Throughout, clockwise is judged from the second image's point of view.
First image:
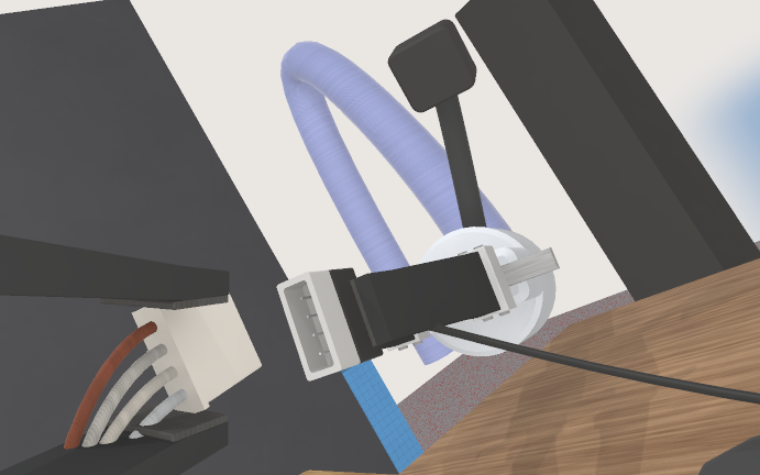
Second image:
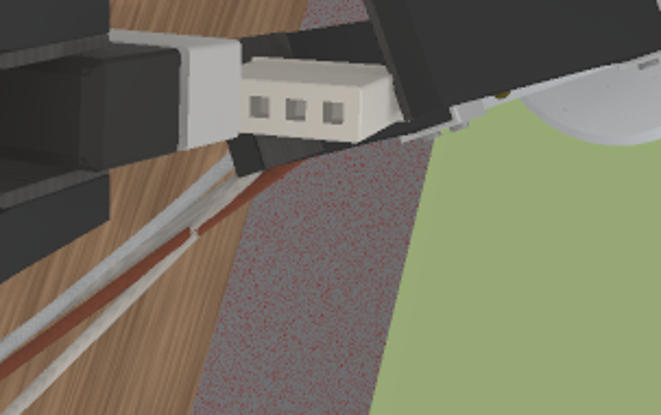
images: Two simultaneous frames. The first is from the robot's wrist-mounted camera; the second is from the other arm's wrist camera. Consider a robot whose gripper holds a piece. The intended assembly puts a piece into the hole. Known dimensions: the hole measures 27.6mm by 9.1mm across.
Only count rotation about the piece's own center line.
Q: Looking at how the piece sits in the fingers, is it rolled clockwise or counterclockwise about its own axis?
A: clockwise
